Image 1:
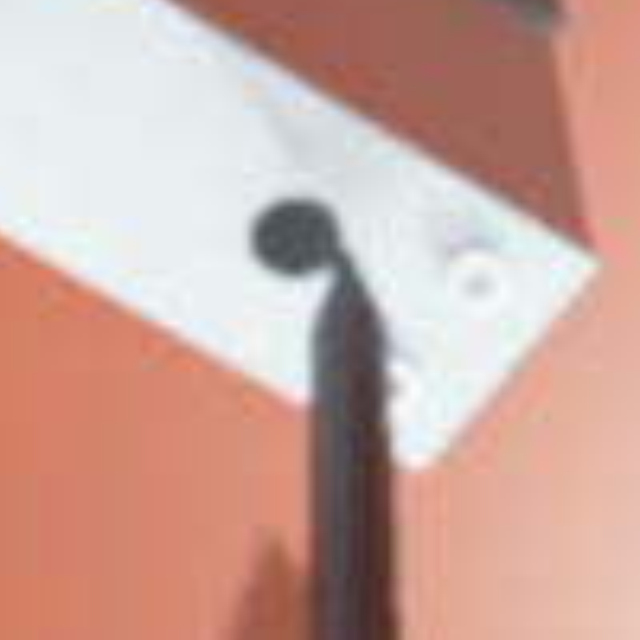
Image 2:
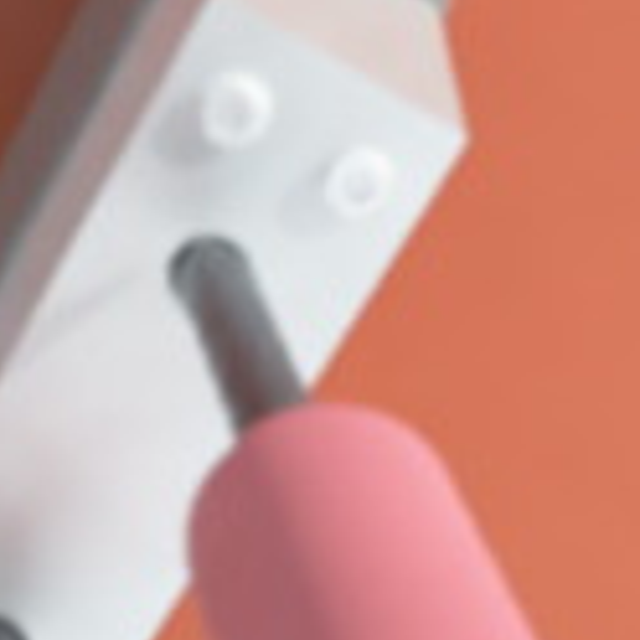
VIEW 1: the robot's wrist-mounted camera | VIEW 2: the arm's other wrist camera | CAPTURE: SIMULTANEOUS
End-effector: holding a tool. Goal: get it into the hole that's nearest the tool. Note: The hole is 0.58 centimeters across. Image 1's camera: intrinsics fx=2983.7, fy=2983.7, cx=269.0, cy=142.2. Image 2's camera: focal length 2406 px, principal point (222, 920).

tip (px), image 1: (347, 250)
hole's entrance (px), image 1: (295, 238)
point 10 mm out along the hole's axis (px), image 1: (297, 332)
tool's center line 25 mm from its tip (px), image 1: (353, 569)
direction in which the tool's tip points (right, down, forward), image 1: [0.01, -0.61, 0.79]
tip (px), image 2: (200, 243)
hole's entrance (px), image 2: (209, 279)
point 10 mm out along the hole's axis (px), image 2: (206, 339)
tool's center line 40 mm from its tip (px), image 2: (317, 531)
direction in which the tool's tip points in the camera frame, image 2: [-0.15, -0.57, 0.81]
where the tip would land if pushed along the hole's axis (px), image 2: (201, 233)
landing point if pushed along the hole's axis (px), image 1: (346, 234)
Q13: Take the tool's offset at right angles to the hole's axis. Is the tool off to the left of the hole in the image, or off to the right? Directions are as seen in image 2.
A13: It's off to the left.
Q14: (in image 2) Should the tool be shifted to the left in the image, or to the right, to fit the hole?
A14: It should be shifted to the right.
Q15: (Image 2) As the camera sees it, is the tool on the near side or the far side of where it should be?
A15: the near side
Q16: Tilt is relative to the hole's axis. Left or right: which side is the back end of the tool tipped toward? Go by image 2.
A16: Right
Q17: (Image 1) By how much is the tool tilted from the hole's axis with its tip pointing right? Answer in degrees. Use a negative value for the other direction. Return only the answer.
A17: 1
